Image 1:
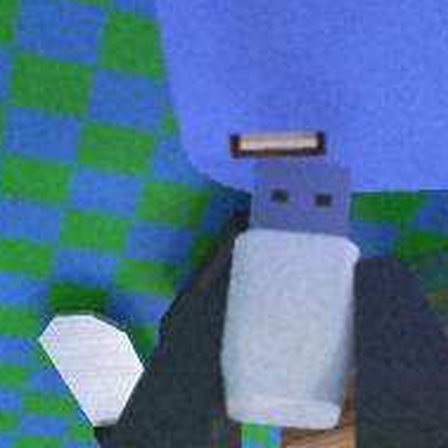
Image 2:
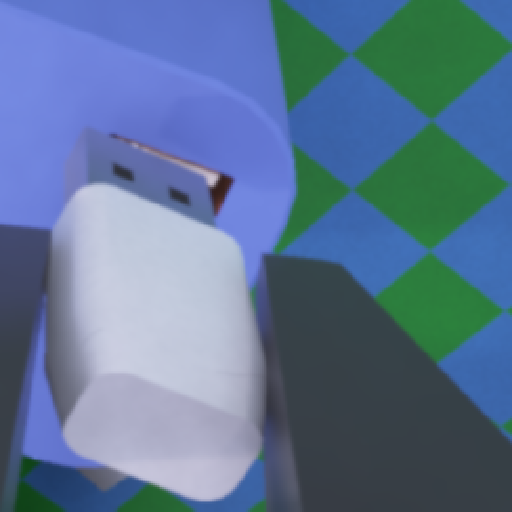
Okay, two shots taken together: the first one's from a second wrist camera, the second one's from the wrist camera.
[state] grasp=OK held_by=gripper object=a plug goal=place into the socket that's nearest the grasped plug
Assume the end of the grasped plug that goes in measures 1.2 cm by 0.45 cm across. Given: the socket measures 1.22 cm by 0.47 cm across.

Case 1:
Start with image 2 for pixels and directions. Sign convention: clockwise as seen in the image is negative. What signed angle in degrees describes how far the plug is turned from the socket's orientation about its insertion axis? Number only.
-5.9
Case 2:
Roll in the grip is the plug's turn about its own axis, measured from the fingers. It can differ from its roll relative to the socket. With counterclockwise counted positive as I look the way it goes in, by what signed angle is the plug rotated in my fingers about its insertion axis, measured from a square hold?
-21.8°
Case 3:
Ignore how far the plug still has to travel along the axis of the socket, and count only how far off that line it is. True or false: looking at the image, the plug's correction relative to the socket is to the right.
True
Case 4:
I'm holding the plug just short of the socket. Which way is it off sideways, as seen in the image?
Left.
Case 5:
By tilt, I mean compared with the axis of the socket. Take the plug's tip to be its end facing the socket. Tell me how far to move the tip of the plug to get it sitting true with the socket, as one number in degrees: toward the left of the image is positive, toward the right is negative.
-4.9°
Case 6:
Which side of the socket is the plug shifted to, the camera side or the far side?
The camera side, 2.4 mm.
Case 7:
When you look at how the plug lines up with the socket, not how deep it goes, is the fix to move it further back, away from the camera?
Yes
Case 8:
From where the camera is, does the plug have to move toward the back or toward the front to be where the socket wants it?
back
